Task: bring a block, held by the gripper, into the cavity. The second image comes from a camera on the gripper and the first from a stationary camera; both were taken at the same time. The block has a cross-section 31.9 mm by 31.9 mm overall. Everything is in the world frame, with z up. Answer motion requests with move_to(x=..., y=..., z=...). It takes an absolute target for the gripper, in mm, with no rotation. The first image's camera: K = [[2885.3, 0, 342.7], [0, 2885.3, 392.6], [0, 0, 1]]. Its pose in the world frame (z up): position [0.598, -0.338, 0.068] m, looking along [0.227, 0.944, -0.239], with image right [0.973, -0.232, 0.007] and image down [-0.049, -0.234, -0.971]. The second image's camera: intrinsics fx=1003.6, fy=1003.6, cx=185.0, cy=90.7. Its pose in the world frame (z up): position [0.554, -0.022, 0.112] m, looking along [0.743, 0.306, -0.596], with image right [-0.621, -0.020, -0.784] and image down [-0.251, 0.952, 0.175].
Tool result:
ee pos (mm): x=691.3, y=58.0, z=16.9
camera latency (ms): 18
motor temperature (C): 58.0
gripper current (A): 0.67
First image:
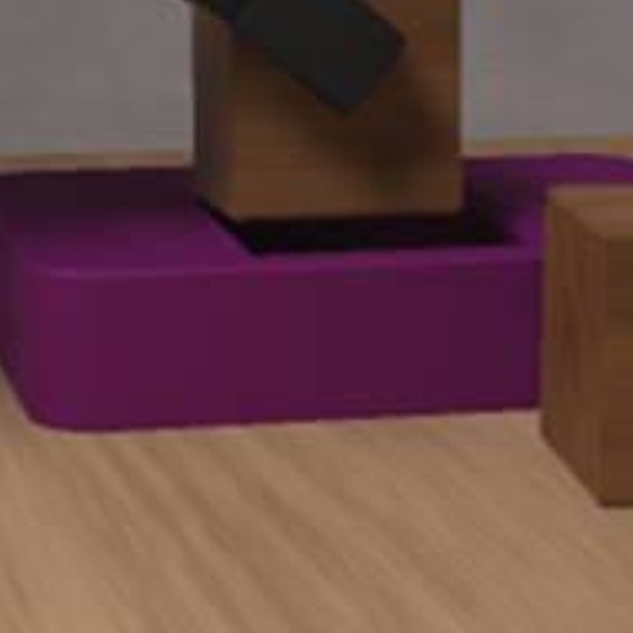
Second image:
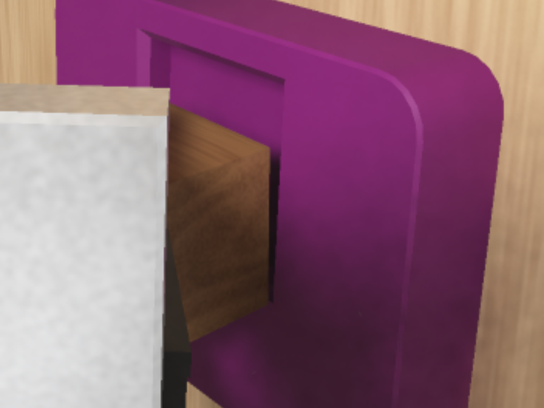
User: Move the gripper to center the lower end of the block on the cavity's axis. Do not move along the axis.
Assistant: move_to(x=697.1, y=52.3, z=16.9)
